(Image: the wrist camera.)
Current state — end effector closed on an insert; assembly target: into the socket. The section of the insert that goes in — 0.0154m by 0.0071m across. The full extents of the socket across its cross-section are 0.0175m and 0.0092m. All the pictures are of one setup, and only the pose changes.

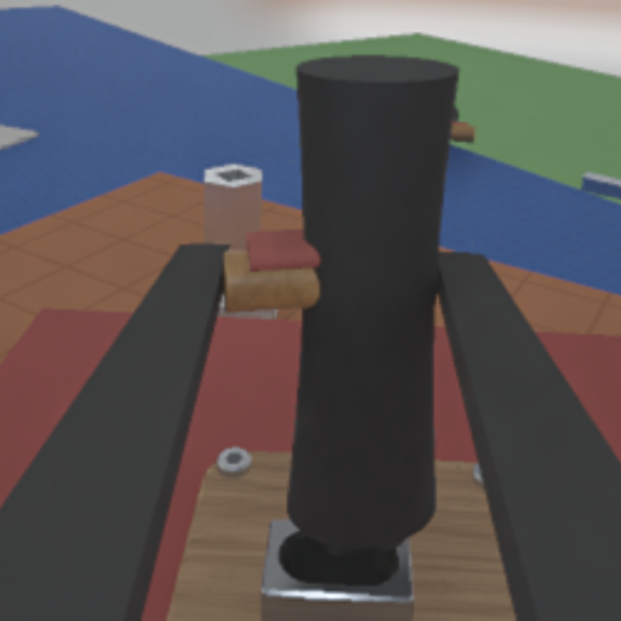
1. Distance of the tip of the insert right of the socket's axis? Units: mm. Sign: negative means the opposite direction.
3

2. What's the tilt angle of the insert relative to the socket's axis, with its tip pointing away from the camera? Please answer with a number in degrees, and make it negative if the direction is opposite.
0

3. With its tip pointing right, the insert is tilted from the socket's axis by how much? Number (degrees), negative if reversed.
0

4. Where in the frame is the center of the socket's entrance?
(338, 556)

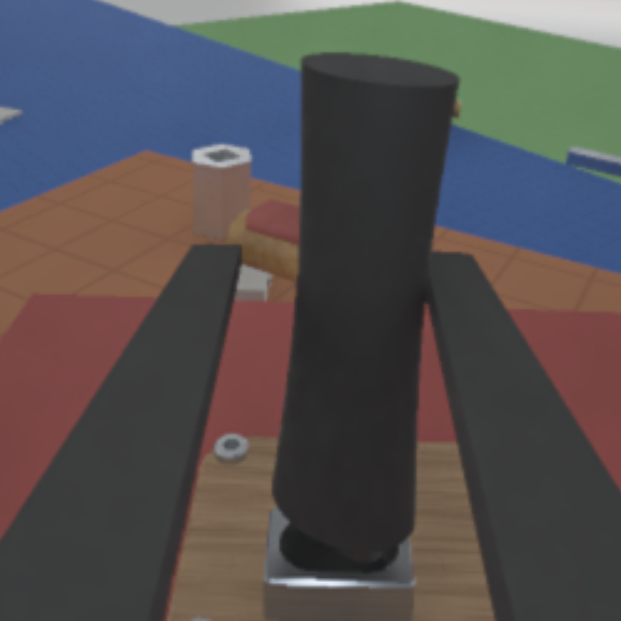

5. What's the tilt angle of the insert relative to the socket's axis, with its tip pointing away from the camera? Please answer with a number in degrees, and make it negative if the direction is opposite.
-2

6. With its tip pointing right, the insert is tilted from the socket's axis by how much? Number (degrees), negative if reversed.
-2

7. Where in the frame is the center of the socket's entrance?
(339, 543)

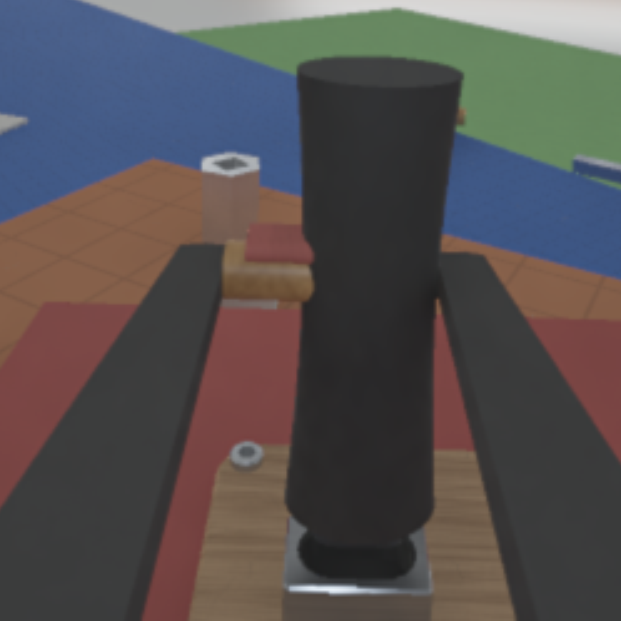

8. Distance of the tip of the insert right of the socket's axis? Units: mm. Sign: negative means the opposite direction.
0

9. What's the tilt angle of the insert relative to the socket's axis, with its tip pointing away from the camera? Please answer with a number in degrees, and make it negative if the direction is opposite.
0

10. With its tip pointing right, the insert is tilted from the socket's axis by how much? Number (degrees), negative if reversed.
0

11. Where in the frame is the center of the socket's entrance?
(356, 550)

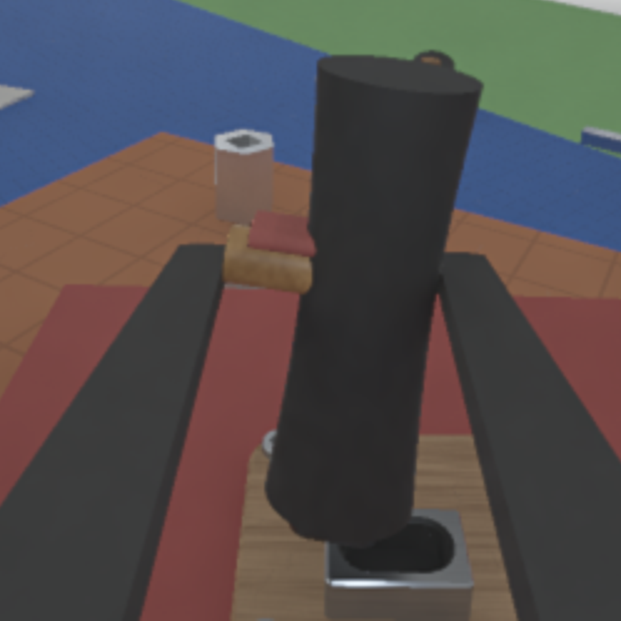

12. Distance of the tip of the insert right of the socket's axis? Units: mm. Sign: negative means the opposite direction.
-10

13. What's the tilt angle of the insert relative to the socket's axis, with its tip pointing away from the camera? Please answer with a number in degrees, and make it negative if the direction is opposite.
-3

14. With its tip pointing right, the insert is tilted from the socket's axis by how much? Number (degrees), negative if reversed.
-5

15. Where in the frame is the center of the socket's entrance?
(396, 543)

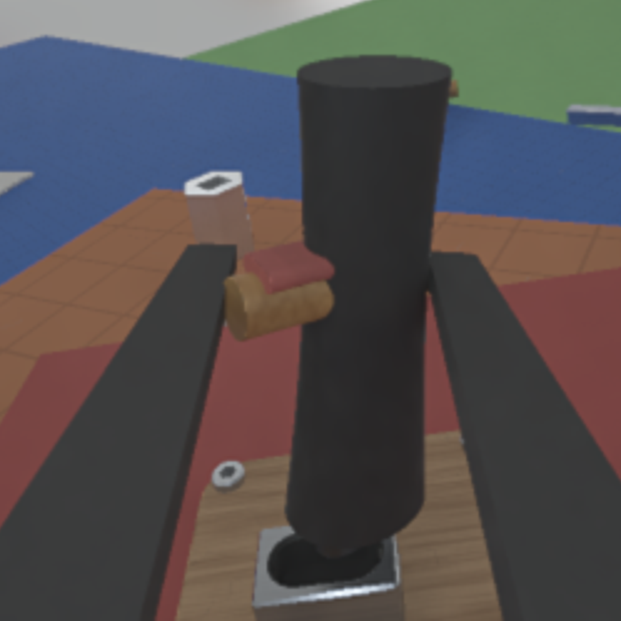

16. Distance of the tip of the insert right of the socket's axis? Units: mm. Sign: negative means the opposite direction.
5

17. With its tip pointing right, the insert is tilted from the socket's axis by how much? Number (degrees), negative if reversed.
-11

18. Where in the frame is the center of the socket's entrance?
(325, 555)

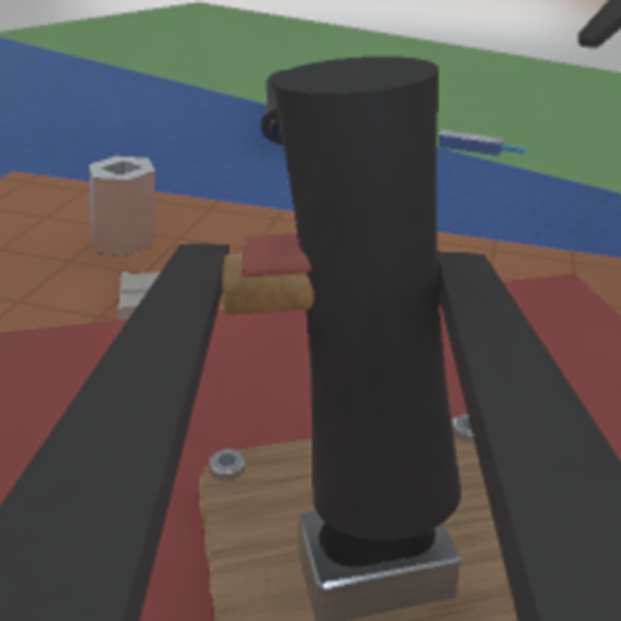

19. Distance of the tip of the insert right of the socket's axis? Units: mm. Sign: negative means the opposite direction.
2

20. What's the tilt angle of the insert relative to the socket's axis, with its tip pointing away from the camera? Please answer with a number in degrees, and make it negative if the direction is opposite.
2

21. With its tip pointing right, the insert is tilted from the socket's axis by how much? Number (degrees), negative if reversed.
6

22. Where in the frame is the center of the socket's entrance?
(377, 534)

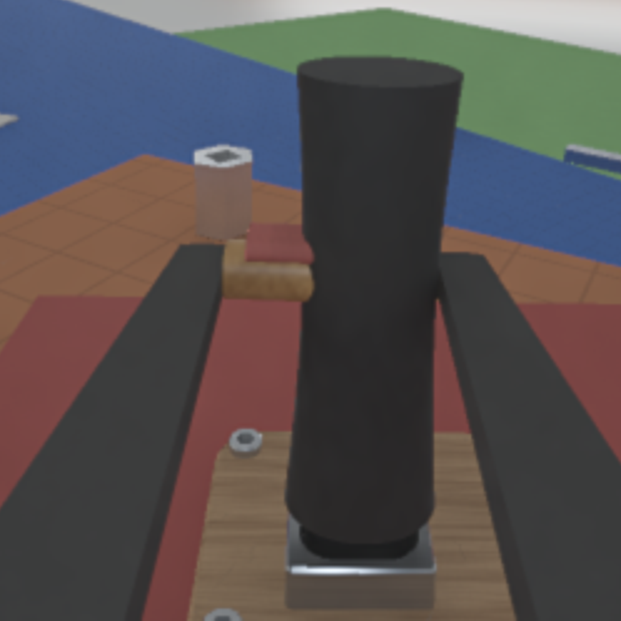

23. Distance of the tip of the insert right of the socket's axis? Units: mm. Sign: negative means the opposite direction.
0

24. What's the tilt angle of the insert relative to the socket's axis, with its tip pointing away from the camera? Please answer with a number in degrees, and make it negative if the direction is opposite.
0

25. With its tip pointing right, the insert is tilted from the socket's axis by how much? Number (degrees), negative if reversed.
-1

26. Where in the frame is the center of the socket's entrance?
(359, 531)

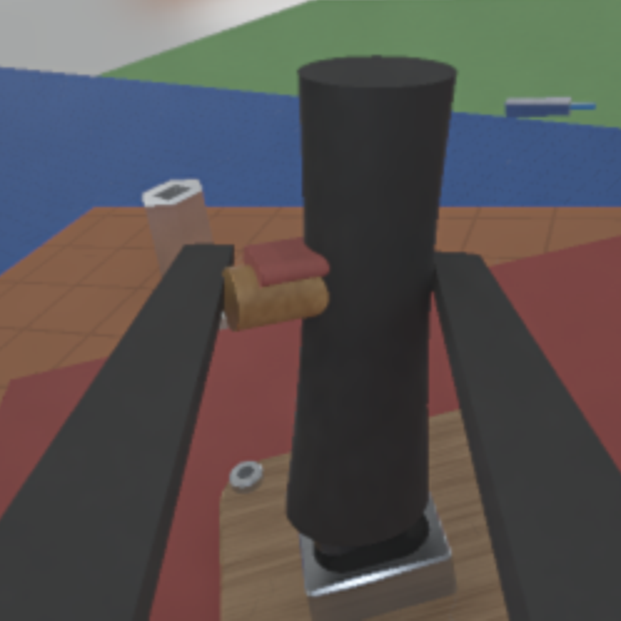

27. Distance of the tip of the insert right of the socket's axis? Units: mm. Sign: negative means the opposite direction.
-2

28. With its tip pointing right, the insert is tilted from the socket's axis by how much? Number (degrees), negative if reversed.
-12

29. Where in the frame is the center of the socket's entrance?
(371, 537)
